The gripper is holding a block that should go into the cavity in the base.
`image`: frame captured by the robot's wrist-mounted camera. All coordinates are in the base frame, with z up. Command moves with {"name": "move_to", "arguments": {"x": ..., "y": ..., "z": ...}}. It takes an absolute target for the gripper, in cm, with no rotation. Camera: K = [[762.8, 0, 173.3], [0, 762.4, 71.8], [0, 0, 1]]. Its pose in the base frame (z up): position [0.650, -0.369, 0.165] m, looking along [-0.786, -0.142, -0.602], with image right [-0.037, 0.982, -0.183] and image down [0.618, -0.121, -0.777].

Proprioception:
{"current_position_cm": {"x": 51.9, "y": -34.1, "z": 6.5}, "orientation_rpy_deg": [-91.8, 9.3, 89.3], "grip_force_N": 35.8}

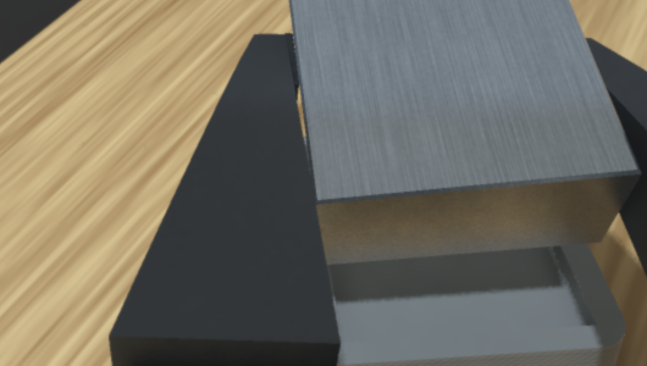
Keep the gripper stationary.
{"name": "move_to", "arguments": {"x": 51.9, "y": -34.1, "z": 6.5}}
